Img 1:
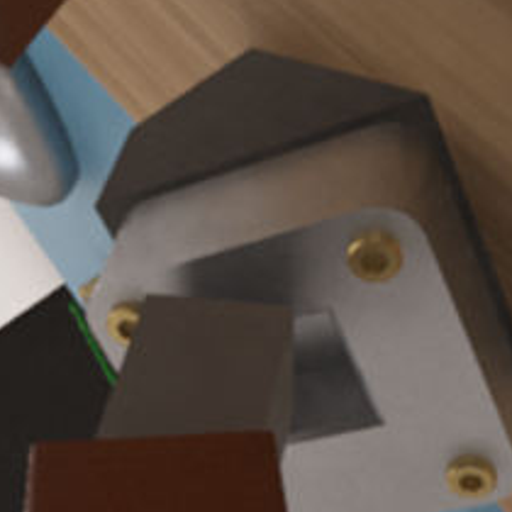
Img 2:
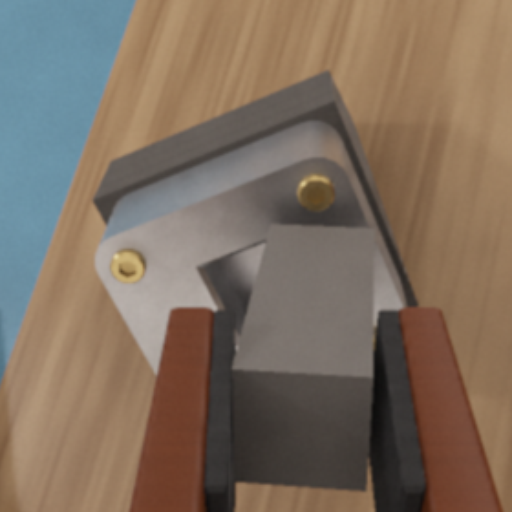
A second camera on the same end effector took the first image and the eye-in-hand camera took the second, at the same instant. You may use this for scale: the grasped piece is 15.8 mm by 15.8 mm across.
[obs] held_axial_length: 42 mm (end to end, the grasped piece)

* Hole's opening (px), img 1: (286, 384)
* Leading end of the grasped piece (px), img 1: (222, 353)
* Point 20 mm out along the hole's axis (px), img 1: (260, 505)
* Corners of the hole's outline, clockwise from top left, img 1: (196, 348), (326, 315), (376, 420), (251, 447)
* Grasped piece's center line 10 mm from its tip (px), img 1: (203, 418)
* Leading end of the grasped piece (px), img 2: (321, 272)
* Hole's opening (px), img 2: (267, 292)
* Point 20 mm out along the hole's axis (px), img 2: (266, 357)
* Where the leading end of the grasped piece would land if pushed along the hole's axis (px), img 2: (319, 257)
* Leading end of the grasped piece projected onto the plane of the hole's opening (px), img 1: (230, 323)
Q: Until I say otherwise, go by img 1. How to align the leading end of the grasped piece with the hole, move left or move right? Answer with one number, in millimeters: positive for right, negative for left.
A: 8.0
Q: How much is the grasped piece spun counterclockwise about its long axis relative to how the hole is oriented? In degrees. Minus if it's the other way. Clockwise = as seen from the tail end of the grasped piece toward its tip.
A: -23
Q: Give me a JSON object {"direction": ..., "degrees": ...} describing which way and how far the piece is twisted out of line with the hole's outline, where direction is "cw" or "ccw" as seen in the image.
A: {"direction": "cw", "degrees": 23}
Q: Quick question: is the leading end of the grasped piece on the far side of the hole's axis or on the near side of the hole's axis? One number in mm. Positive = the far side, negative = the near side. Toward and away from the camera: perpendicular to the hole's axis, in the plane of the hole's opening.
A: -7.0
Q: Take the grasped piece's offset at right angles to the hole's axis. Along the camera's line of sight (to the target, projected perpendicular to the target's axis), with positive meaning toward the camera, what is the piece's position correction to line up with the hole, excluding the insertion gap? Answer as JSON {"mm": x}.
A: {"mm": -7.0}
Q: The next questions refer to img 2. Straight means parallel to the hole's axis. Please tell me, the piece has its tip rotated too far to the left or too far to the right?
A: Too far to the right.
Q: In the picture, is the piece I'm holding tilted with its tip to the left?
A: No
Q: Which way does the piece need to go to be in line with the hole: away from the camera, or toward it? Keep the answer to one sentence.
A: It needs to go away from the camera.
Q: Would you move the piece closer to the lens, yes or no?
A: No
